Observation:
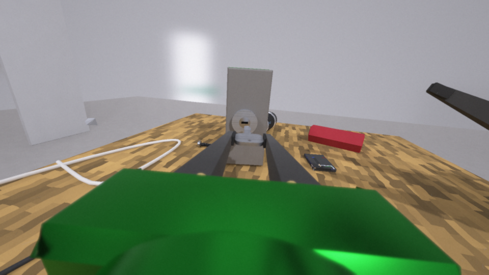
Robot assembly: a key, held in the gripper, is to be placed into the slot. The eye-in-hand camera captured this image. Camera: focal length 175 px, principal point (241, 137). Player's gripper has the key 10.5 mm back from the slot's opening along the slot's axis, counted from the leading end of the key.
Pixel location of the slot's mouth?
(244, 122)
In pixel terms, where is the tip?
(247, 126)
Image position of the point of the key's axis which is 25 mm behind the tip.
(248, 133)
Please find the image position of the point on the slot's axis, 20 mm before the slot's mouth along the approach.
(244, 127)
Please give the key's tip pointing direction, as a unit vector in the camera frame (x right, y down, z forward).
[0.00, -0.32, 0.95]
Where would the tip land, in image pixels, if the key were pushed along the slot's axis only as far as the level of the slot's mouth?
(247, 124)
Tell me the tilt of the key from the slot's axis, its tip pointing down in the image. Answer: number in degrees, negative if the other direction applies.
0
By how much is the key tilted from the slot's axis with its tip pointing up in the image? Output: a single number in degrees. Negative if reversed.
0
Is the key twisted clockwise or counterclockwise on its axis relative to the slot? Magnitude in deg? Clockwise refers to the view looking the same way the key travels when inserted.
Hard to tell from this view: probably between 21° clockwise and 17° counterclockwise. A closer look or another angle would help.
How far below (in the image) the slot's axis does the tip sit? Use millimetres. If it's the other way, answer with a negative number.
2.2
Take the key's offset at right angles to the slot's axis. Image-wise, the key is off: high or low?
Low
